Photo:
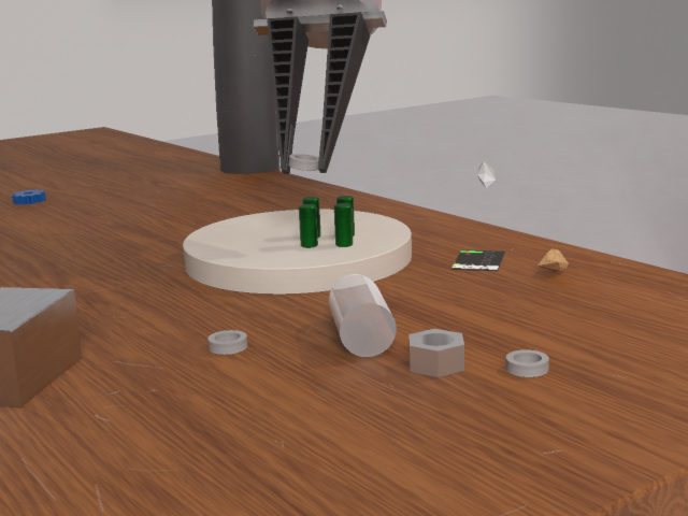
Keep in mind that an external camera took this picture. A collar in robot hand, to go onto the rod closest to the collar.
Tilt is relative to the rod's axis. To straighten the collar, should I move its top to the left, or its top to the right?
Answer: Top to the left
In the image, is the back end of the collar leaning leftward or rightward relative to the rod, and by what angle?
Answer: Rightward, 9°
